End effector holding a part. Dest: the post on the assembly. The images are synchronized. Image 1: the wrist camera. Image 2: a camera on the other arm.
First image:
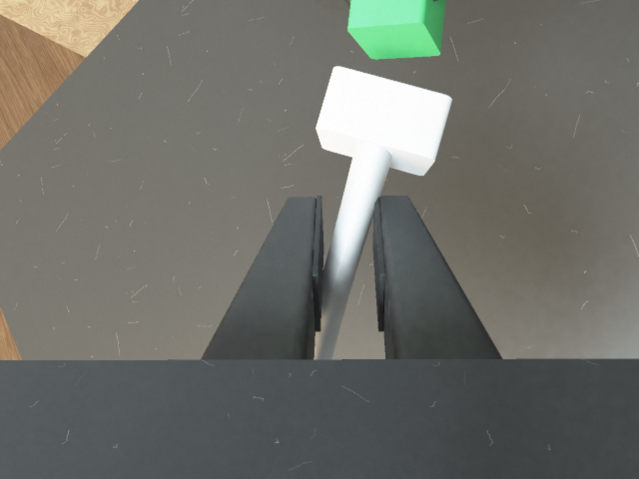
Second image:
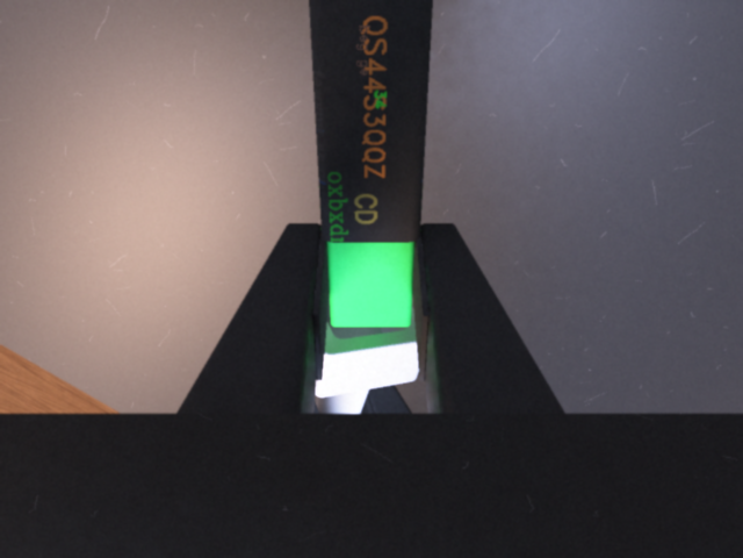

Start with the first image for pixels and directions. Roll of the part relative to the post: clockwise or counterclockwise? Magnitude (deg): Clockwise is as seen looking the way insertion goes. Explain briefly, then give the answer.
Across its leading end, its midline runs from [335, 82] to [445, 111]
Matched to the post, that would run from [340, 88] to [444, 105]
So it's rolled about 21° clockwise
So: clockwise, 21 degrees
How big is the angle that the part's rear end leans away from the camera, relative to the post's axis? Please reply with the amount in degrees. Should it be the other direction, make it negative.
+3
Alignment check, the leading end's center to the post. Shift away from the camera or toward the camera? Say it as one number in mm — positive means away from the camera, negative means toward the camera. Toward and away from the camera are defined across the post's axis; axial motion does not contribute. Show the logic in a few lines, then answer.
The first image: leading end at [390, 96], post at [395, 42]
The second image: leading end at [359, 307], post at [370, 300]
Let g be the gap along the axis, d the offset away from the first image's camera, and s the offset to the right in the first image
s ≈ 0.2 mm
In the first image it looks 12.7 mm out along the axis: 0.92 g + 0.4 d = 12.7
In the second image it looks 1.9 mm out along the axis: 0.75 g - 0.63 d - 0.22 s = 1.9
Solving: g = 10.0 mm, d = 8.8 mm
So: -8.8
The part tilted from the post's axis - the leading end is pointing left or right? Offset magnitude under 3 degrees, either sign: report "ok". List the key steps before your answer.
Leading end at [390, 96]
50 mm back along its center line: [332, 294]
If it were straight, that would be at [367, 301]
The difference has a component of 35.8 px left
At about 4.2 px/mm, that's 35.8 / 4.2 = 8.5 mm
Its rear end leans asin(8.5 / 50) = 10° that way, so its leading end points right
So: right
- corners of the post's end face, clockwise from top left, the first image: [345, 28], [422, 22], [441, 55], [371, 59]
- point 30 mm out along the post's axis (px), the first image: [381, 169]
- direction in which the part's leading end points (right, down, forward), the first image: [0.28, -0.96, 0.02]
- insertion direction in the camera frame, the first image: [0.12, -0.99, 0.10]
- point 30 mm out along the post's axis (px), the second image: [370, 388]
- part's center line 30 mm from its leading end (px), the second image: [340, 388]
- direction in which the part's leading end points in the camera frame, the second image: [0.18, -0.76, -0.62]
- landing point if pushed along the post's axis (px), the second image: [359, 276]
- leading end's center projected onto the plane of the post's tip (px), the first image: [394, 57]
